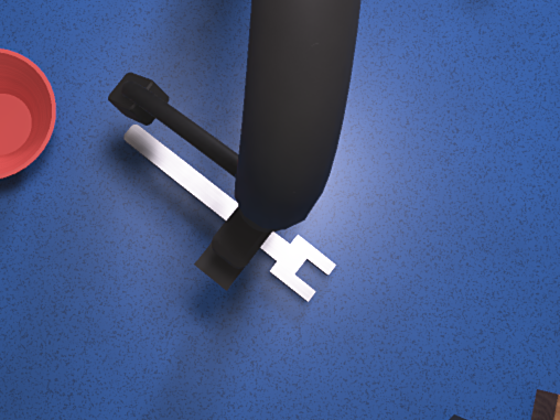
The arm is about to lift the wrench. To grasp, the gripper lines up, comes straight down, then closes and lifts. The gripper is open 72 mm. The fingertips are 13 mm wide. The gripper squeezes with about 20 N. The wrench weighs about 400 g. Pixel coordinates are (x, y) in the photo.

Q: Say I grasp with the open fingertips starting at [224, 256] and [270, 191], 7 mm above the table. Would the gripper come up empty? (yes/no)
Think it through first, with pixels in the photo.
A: Way in: clear.
The fingers overlap it by 4 mm from their tips.
Width at the pads: 18 mm
Once gripped, the pads press on it head-on.
Weight: about 400 g
Center of mass: [232, 213], 16 mm horizontally from the middle of where it's gripped
The pads can hold that.
Answer: no
